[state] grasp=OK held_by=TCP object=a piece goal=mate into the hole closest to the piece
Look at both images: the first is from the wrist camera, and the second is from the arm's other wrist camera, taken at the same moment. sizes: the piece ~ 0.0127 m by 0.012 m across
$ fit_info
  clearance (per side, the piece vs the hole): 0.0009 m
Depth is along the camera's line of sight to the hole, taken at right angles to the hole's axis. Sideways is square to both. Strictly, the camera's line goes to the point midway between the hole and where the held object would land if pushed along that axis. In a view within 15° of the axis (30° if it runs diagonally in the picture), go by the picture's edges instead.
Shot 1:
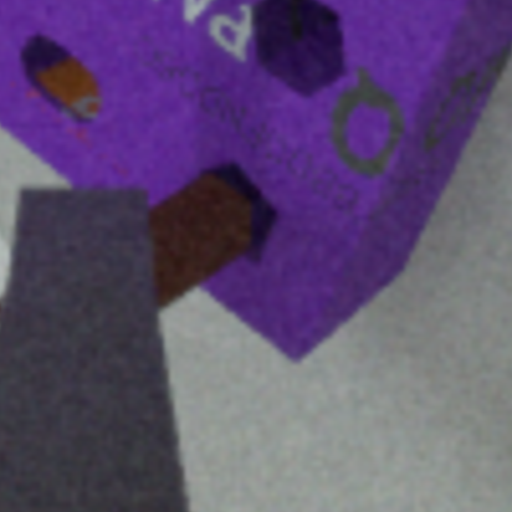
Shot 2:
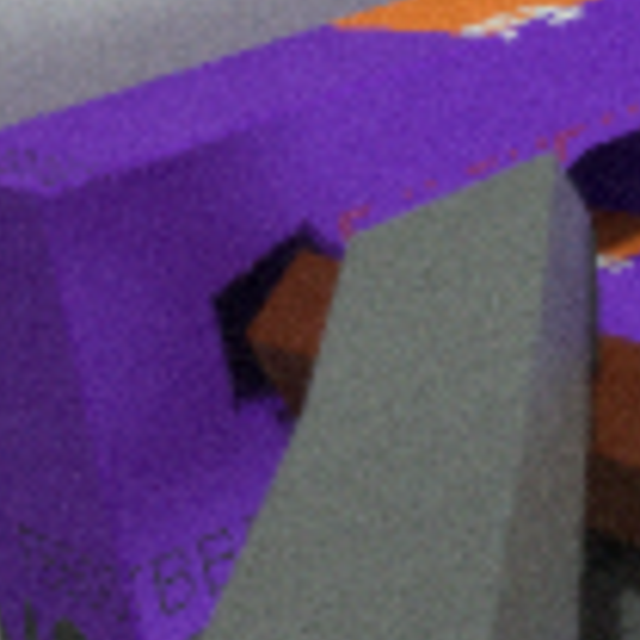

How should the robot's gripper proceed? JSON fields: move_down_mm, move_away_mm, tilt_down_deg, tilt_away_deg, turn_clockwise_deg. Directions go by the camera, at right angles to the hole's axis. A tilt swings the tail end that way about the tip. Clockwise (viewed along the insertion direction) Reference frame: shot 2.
{"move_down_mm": 0.3, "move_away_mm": -0.5, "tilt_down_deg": -2, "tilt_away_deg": -1, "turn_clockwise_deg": 19}
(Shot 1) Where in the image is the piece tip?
(220, 213)
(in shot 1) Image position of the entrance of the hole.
(231, 211)
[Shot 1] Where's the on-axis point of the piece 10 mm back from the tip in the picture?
(177, 242)
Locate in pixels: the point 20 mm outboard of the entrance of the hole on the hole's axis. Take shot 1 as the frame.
(141, 273)
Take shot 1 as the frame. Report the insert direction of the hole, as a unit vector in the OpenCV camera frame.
[0.66, -0.29, 0.70]
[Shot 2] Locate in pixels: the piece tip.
(317, 330)
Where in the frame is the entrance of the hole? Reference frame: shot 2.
(299, 330)
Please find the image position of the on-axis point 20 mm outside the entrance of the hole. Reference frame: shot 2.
(433, 364)
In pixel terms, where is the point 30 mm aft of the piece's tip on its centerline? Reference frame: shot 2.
(534, 399)
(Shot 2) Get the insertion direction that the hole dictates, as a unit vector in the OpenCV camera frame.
[-0.58, 0.06, 0.82]
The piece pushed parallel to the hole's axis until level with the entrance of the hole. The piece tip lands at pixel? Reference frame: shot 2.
(305, 327)
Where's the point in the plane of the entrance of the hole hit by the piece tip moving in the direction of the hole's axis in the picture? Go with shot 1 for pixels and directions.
(228, 208)
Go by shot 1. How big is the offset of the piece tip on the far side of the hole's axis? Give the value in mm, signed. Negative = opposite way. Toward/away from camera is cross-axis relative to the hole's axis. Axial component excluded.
0
